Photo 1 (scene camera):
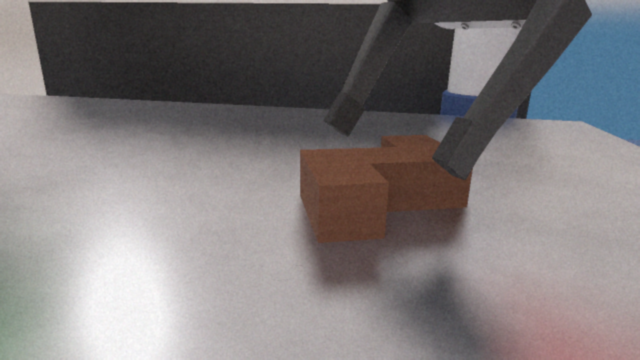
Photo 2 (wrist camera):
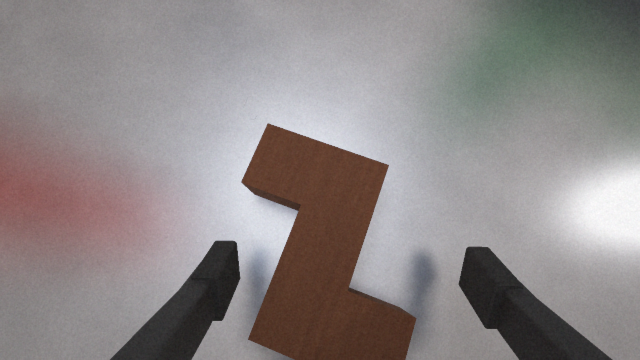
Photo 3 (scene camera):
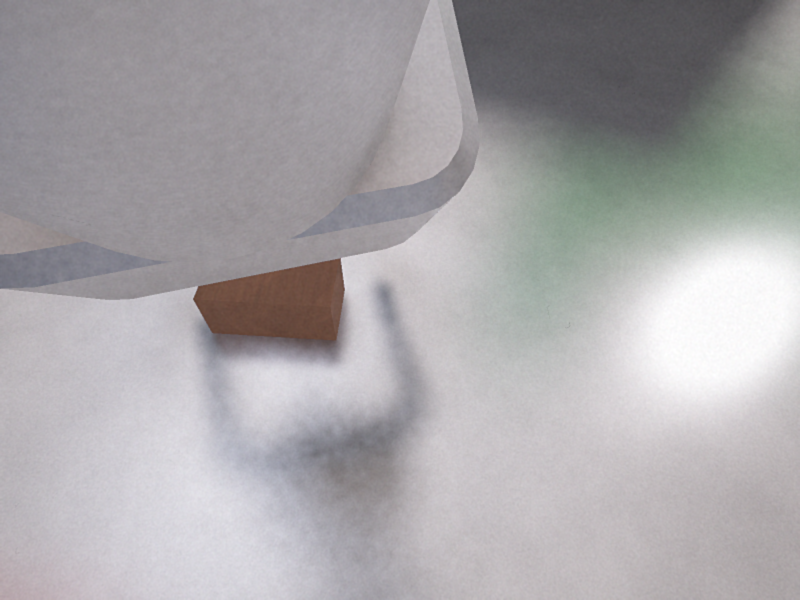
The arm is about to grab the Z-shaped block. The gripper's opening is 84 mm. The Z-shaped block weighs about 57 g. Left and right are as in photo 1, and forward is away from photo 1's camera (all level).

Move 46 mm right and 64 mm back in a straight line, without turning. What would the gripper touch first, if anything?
The Z-shaped block
